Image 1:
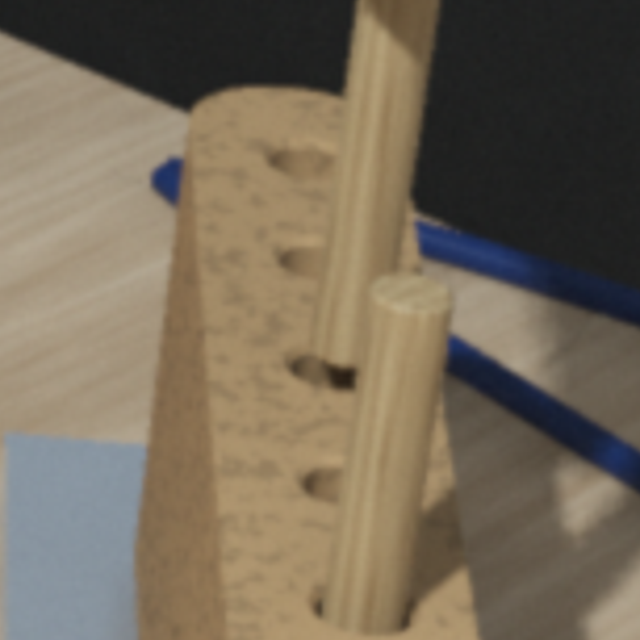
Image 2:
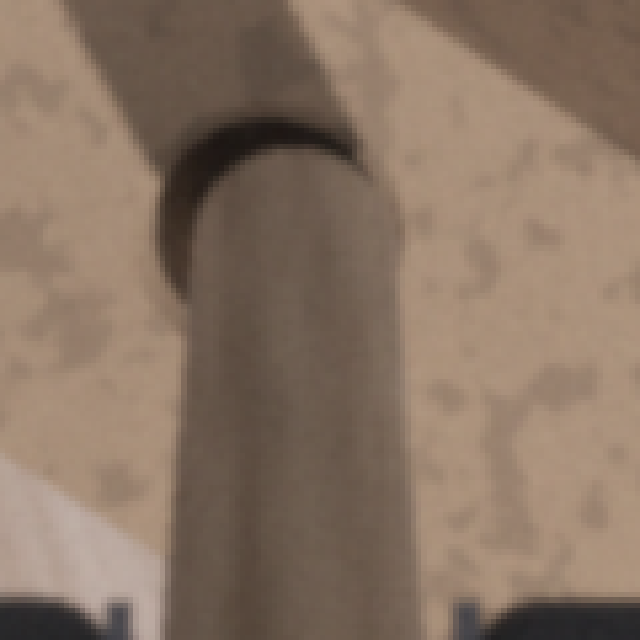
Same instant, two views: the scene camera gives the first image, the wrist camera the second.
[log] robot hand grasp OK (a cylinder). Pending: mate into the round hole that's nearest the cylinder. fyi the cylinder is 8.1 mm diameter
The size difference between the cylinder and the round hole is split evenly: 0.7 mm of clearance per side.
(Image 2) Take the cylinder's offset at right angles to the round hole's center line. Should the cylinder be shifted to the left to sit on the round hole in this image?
Yes

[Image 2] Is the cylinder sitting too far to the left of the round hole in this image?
No
